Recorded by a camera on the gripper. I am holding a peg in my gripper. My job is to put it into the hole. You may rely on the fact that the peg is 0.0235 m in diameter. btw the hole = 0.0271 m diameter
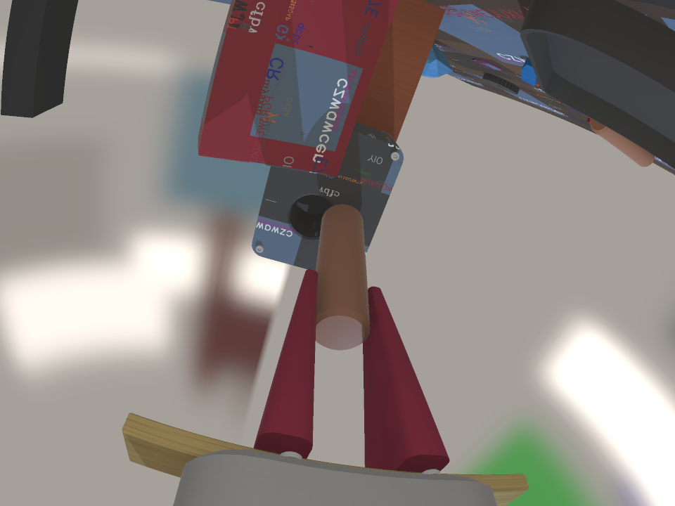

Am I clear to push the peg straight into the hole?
No. Tilt the peg's tail end 5° nearer to the camera, pivoting on its tip. Move the peg 17 mm to the left. Then push it straight in.
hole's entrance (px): x=312, y=217
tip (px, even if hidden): x=342, y=221
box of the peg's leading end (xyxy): [325, 205, 359, 235]
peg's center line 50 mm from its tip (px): x=341, y=274
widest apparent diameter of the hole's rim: 47 px
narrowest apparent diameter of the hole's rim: 43 px
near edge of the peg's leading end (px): x=343, y=205
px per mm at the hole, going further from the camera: 1.6
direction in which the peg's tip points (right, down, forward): [0.02, -0.56, 0.82]
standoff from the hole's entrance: 2 mm
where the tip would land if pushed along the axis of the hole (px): x=342, y=219
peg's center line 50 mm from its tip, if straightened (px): x=343, y=266
